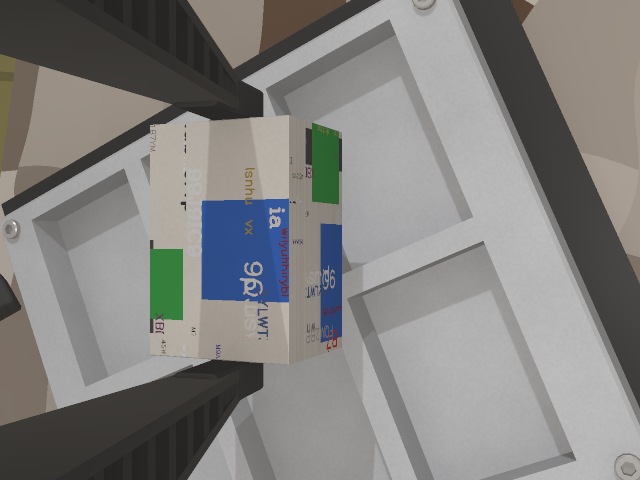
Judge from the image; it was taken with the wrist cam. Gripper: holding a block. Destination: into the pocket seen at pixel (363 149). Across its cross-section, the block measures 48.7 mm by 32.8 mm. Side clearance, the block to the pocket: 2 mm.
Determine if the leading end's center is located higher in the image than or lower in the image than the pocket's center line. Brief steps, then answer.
Leading end at (277, 239), pocket at (363, 149)
Gap along the axis ≈ 16.4 mm
Pushed straight in, it lands at (306, 240)
Its miss has a component of 99.3 px toward the bottom of the picture
Scale that way ≈ 3.99 px/mm
Offset = 99.3 / 3.99 = 24.9 mm
Final answer: Lower

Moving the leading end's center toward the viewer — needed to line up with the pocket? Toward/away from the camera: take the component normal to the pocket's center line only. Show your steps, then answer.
Leading end at (277, 239), pocket at (363, 149)
Gap along the axis ≈ 16.4 mm
Pushed straight in, it lands at (306, 240)
Its miss has a component of 41.7 px away from the viewer
Scale that way ≈ 3.68 px/mm
Offset = 41.7 / 3.68 = 11.3 mm
Final answer: Yes

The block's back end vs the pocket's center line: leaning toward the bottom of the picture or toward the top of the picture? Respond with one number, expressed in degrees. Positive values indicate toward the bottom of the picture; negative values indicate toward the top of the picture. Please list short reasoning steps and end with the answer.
Leading end at (277, 239)
20 mm back along its center line: (234, 239)
If it were straight, that would be at (235, 239)
The difference has a component of 1.0 px toward the bottom of the picture
At about 4.71 px/mm, that's 1.0 / 4.71 = 0.2 mm
Its back end leans asin(0.2 / 20) = 1° that way, so its leading end points toward the top of the picture
Final answer: 1

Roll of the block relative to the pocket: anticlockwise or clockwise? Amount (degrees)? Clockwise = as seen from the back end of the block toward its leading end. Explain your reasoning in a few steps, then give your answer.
Across its leading end, its midline runs from (277, 136) to (277, 343)
Matched to the pocket, that would run from (242, 146) to (314, 337)
So it's rolled about 23° clockwise
Final answer: 23° clockwise

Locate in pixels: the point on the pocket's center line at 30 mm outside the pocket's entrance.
(314, 132)

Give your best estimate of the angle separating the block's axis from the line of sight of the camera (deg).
27
